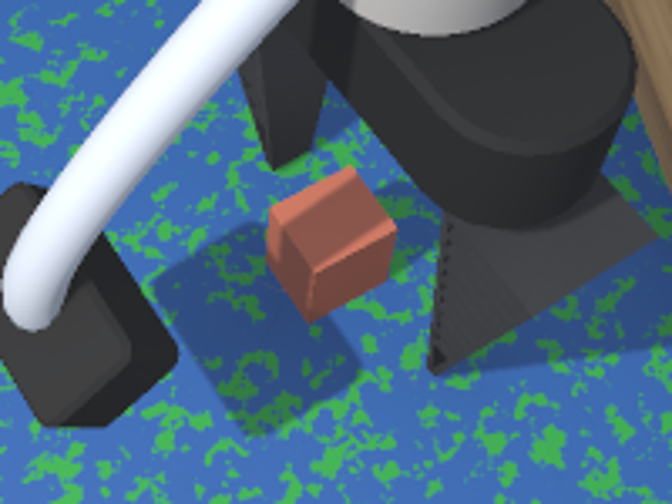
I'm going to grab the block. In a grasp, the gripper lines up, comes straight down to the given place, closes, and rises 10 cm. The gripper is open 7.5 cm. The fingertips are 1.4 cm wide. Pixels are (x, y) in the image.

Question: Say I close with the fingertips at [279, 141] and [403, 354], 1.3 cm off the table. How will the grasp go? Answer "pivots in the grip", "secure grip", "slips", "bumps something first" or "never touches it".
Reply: secure grip
